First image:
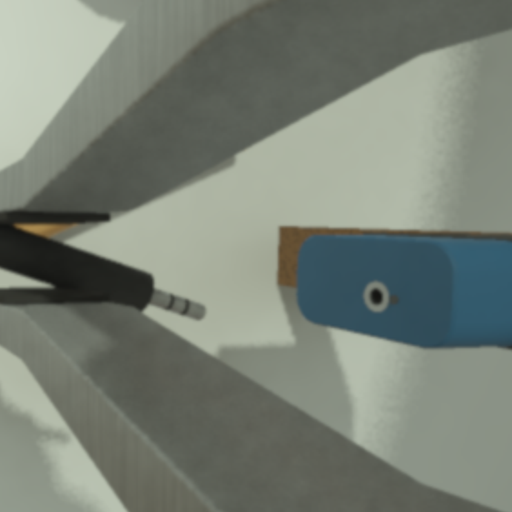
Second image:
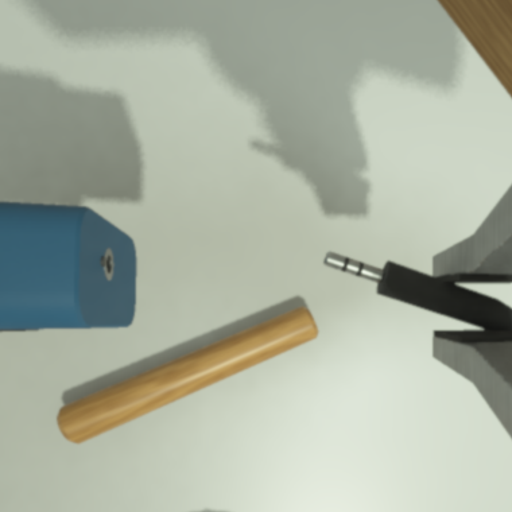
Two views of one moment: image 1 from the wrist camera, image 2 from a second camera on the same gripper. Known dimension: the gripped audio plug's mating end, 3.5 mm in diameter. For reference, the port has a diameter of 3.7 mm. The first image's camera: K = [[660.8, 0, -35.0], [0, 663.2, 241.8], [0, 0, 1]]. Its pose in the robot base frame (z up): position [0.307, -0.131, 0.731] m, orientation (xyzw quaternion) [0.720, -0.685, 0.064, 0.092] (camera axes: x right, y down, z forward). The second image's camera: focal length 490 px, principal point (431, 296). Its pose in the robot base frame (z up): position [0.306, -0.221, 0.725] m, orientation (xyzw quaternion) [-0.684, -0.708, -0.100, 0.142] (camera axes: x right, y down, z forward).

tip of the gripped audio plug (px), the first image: (202, 313)
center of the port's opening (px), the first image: (376, 296)
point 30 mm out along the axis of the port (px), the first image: (253, 298)
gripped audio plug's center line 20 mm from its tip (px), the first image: (115, 283)
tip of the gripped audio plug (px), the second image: (325, 257)
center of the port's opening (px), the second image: (108, 264)
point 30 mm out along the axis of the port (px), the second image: (266, 268)
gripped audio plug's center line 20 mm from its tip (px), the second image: (406, 285)
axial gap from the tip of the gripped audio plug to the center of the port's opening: 42.5 mm
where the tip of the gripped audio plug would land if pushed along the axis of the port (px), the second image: (107, 250)
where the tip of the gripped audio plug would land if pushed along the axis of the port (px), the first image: (380, 309)
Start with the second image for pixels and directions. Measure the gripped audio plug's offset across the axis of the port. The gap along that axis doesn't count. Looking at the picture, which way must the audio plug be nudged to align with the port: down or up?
Down
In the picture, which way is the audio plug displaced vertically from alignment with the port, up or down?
Up
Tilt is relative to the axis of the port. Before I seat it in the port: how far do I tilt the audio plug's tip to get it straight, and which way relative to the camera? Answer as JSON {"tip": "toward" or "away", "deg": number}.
{"tip": "toward", "deg": 3}
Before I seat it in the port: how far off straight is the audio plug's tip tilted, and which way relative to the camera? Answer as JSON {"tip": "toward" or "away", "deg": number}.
{"tip": "away", "deg": 3}
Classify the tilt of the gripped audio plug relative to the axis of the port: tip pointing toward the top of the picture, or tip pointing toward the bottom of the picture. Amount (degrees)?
17° up
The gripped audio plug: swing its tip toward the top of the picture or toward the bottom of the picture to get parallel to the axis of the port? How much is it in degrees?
17° down
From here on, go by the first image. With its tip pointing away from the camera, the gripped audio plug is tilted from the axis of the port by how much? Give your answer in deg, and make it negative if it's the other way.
4
